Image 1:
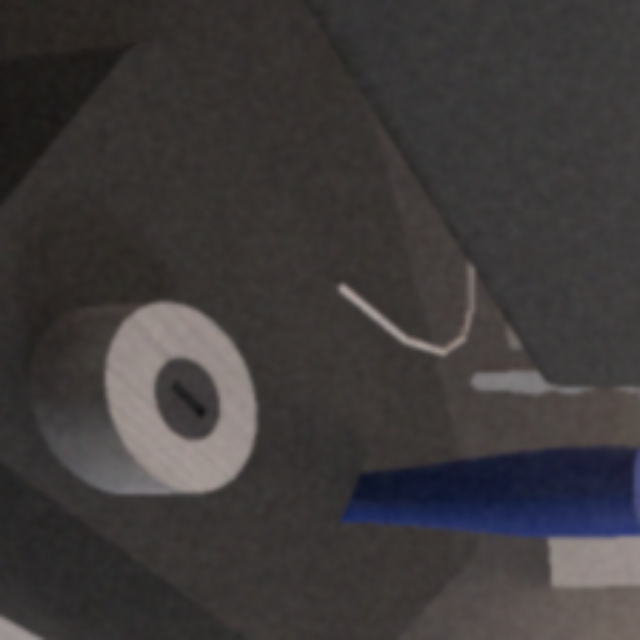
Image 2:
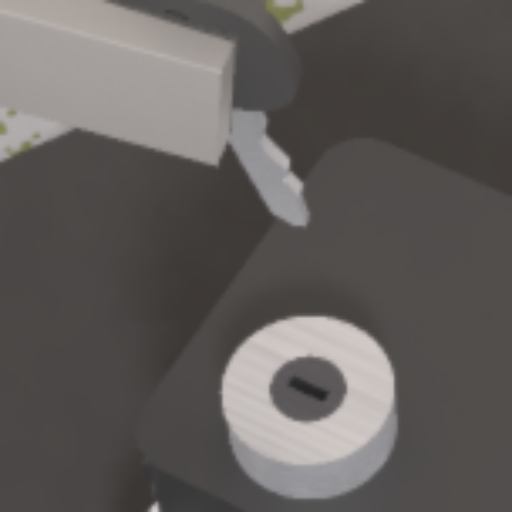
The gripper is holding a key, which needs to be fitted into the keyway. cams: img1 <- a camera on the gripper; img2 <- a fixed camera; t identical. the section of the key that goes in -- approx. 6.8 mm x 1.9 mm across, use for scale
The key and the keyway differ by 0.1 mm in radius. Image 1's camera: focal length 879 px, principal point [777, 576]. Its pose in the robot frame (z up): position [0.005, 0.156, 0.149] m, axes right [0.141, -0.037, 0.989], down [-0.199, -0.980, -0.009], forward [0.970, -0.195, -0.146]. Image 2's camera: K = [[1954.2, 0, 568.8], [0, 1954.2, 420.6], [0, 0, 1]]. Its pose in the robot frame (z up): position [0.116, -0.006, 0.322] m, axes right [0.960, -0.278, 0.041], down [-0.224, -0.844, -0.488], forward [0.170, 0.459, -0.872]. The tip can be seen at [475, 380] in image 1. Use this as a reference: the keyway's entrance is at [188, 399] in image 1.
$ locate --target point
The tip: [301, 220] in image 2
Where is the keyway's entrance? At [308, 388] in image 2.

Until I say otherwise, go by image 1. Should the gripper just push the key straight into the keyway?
Not yet. Swing the key's back end 13 deg to the far side, pivoting on its tip. Roll it 13 deg clockwise, as seen from its back end. Shift the key 1 mm toward the bottom of the picture and 3 mm to the near side. Then slide it straight in.

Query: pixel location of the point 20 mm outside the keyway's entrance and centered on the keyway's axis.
[305, 394]

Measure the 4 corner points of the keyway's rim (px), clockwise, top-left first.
[175, 378], [206, 409], [201, 420], [169, 388]

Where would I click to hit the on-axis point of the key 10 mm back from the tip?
[530, 378]

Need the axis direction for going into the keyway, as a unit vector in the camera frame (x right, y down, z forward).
[-0.99, 0.01, 0.15]

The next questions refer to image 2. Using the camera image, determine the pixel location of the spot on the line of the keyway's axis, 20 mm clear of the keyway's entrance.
[298, 325]

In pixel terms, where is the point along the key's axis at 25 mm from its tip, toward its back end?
[247, 126]

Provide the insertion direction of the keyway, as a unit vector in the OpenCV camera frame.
[-0.04, 0.49, 0.87]

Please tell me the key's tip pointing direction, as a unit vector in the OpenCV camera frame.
[0.17, 0.41, 0.89]

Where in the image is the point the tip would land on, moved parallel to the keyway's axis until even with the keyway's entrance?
[322, 380]

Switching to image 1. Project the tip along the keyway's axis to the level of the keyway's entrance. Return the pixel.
[201, 392]

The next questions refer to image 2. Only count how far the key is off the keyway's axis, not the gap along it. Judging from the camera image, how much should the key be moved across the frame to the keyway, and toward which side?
3 mm toward the left
